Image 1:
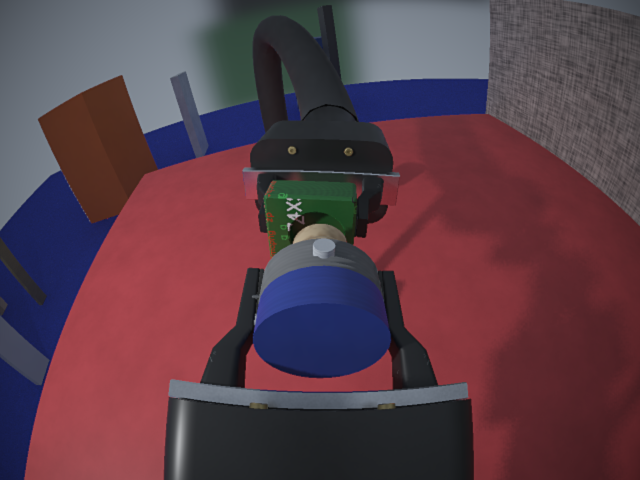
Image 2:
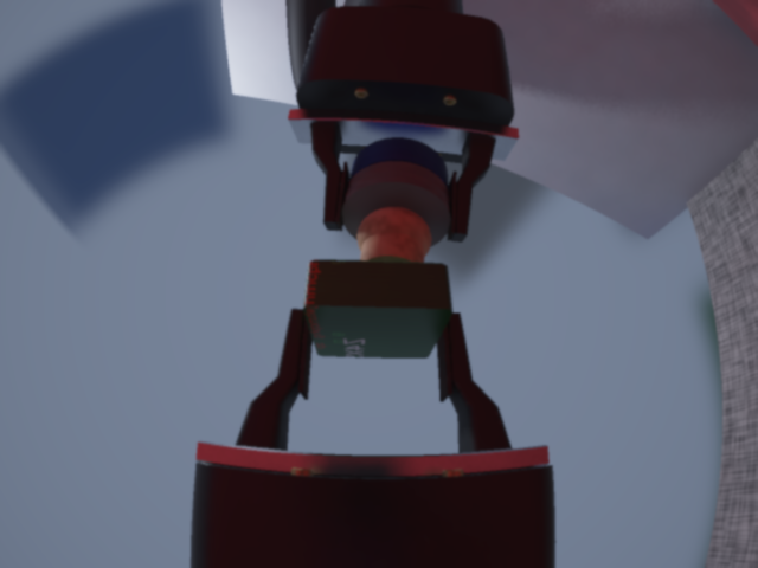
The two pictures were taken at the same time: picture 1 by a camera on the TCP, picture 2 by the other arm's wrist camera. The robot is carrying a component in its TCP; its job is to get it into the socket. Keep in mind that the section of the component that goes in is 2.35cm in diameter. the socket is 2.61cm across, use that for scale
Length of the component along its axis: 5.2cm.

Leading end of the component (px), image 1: (320, 245)
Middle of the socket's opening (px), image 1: (317, 237)
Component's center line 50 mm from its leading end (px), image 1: (321, 342)
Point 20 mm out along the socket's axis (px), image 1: (312, 264)
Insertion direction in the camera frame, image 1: [0.11, -0.61, 0.79]
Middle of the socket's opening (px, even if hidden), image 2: (385, 293)
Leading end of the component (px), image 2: (391, 273)
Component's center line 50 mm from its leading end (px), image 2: (399, 178)
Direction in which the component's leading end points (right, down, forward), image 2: [-0.11, 0.88, -0.47]
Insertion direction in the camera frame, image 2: [-0.02, 0.87, -0.48]
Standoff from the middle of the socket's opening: 9.6 mm
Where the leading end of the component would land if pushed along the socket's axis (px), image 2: (391, 297)
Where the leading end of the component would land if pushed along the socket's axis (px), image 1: (321, 232)

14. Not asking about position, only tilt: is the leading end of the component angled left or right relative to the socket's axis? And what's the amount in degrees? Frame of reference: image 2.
Left, 6°

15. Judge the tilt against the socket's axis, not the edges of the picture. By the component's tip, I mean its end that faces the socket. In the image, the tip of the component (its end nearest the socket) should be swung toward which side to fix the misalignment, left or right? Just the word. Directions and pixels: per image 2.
right

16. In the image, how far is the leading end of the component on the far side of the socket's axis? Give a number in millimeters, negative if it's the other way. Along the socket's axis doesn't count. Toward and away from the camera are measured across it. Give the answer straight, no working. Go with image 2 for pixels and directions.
2.8

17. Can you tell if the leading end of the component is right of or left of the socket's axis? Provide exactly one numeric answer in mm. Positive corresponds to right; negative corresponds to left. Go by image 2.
2.0

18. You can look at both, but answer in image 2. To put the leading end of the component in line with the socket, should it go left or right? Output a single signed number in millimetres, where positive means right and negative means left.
-2.0

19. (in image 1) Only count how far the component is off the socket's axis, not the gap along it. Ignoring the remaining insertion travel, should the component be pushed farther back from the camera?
Yes.

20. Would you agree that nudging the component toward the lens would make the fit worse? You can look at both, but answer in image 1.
Yes
